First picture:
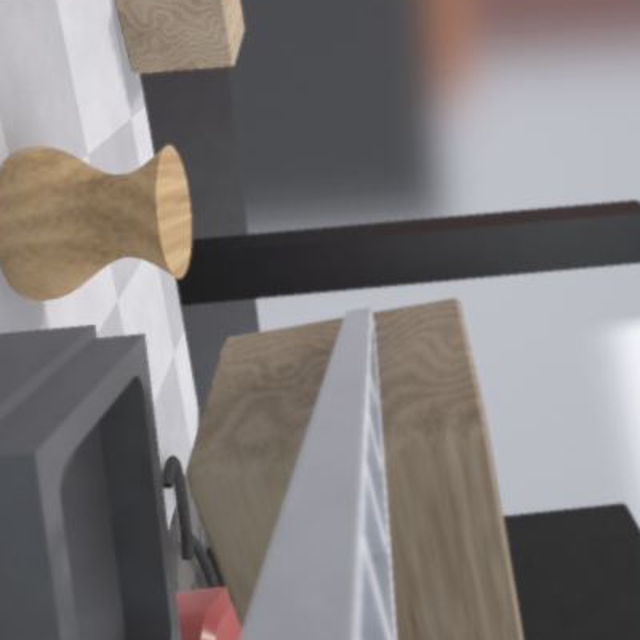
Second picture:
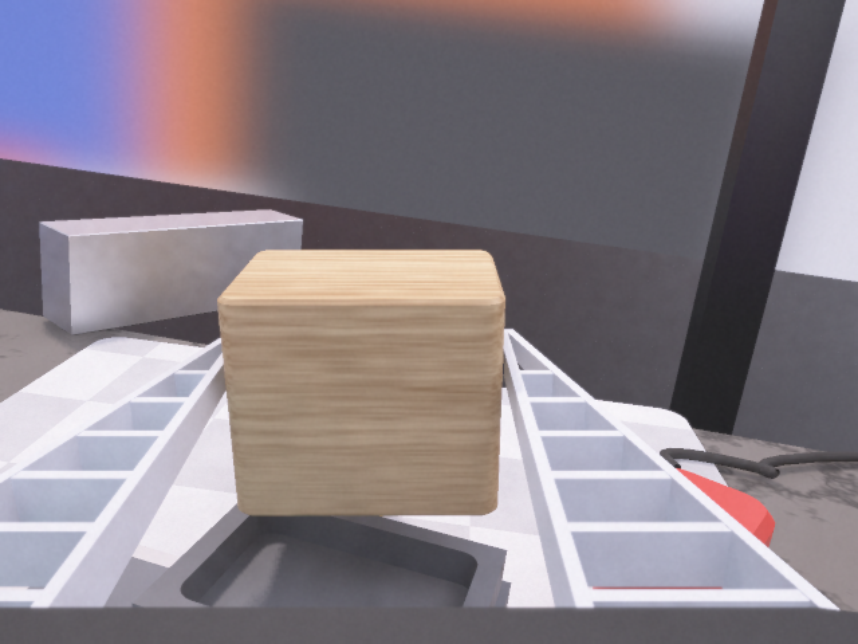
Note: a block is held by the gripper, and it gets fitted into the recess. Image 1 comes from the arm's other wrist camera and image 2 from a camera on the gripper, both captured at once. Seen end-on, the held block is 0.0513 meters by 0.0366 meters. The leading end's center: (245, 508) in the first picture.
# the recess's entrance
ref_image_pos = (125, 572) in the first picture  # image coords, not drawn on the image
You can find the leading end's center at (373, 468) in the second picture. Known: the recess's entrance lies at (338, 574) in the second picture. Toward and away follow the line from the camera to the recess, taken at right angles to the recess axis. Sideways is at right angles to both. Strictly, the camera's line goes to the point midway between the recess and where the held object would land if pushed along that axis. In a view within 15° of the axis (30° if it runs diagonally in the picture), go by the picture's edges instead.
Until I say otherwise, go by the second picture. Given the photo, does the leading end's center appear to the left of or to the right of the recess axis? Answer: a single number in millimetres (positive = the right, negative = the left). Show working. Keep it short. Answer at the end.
Leading end at (373, 468), recess at (338, 574)
Gap along the axis ≈ 16.3 mm
Pushed straight in, it lands at (366, 533)
Its miss has a component of 24.5 px to the right
Scale that way ≈ 4.7 px/mm
Offset = 24.5 / 4.7 = 5.2 mm
So: 5.2
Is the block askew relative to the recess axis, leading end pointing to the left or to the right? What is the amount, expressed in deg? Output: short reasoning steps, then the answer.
Leading end at (373, 468)
30 mm back along its center line: (369, 339)
If it were straight, that would be at (386, 338)
The difference has a component of 17.0 px to the left
At about 4.92 px/mm, that's 17.0 / 4.92 = 3.5 mm
Its rear end leans asin(3.5 / 30) = 7° that way, so its leading end points to the right
So: Right, 7°
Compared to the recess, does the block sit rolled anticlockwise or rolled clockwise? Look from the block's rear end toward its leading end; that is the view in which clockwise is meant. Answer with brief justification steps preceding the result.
Across its leading end, its midline runs from (258, 468) to (488, 468)
Matched to the recess, that would run from (269, 452) to (485, 486)
So it's rolled about 16° anticlockwise
So: Anticlockwise
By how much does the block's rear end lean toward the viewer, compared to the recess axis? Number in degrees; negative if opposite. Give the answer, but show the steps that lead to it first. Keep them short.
If it were straight, the block would be seen about 61° from end-on
It's seen about 59° from end-on
Its rear end leans 61 - 59 = 2° toward the viewer, so its leading end points away from the viewer
So: 2
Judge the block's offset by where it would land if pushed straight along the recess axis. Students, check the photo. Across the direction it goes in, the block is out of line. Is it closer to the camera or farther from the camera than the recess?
Farther
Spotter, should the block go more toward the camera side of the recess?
Yes
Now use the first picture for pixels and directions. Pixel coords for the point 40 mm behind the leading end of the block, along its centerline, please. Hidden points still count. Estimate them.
(467, 471)
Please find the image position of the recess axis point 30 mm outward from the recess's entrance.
(318, 551)
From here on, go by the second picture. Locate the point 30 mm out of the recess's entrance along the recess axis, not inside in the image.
(350, 441)
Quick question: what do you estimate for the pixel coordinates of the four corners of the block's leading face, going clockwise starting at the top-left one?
(274, 430), (482, 430), (494, 515), (239, 515)
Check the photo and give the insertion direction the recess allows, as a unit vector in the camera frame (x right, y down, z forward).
[-0.11, 0.95, 0.30]
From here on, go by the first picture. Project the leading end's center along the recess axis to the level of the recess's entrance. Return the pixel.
(153, 518)
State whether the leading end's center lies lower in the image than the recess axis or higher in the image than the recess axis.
Higher
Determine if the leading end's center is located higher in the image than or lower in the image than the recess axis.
Higher
